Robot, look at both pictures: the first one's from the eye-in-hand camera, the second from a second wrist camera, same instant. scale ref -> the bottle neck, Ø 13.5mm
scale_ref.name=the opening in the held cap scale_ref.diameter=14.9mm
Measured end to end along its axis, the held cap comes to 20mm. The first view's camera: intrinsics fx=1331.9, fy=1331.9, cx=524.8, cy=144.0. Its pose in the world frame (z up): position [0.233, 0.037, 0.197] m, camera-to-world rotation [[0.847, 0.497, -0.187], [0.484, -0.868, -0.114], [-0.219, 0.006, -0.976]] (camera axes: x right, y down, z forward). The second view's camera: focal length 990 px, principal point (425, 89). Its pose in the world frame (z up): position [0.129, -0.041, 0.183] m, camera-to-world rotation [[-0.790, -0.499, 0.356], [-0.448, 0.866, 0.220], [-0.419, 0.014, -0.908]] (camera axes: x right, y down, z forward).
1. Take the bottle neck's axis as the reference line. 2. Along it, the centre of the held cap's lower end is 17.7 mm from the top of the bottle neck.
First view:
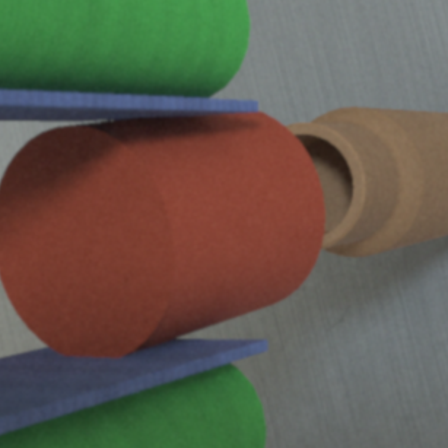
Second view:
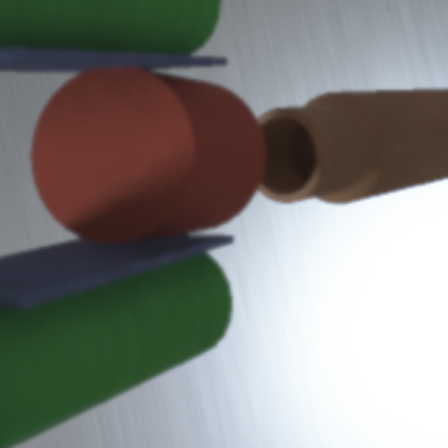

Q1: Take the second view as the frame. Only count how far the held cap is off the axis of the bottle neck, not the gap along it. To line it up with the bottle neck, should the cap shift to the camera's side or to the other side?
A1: the camera's side
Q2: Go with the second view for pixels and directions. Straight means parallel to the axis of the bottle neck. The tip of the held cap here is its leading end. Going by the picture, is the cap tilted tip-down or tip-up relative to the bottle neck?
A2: tip-down
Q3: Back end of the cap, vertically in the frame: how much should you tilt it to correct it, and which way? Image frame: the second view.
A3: 4°, down
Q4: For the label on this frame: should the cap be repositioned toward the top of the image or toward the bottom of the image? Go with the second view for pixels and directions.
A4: Bottom
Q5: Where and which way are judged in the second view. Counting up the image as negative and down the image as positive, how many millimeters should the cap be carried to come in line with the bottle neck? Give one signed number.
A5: +1.4 mm
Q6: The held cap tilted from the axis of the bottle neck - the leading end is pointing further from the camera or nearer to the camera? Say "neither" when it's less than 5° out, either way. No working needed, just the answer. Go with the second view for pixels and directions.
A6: further
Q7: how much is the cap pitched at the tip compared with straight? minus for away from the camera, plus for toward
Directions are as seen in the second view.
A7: -13°
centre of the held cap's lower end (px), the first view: (241, 207)
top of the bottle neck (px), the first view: (303, 186)
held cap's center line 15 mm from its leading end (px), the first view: (127, 233)
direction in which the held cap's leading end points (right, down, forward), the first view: [0.43, -0.10, 0.90]
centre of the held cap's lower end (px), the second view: (195, 156)
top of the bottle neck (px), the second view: (282, 155)
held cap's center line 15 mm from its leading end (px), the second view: (135, 154)
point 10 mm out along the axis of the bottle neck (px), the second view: (240, 161)
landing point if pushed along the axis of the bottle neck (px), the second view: (275, 146)
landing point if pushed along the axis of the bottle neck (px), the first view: (314, 198)
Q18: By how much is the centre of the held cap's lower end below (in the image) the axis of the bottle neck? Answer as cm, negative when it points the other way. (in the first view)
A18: +0.13
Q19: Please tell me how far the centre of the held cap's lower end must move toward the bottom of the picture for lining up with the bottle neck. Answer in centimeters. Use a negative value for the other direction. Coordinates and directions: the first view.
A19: -0.13
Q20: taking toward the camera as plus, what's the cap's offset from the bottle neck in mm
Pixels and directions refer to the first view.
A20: +1.1 mm
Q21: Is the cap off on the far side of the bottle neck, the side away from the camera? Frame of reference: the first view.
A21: No
